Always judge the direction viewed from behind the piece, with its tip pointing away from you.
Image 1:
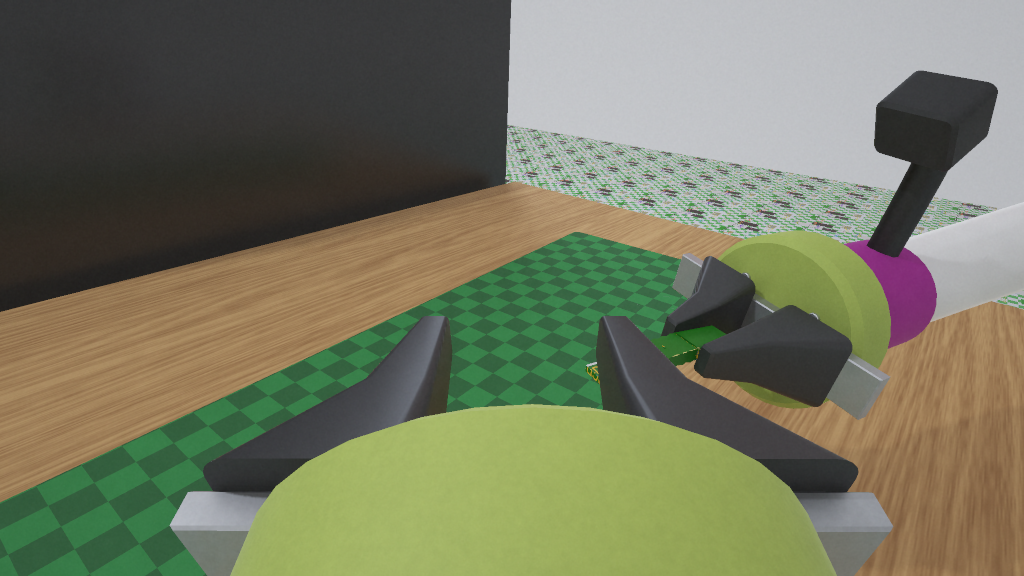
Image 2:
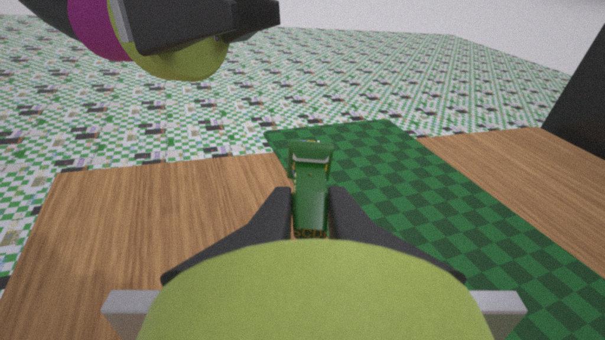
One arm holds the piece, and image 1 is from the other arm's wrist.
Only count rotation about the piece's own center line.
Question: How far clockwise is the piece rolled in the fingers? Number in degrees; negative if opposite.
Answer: +5
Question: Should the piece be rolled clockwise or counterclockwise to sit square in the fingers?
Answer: counterclockwise
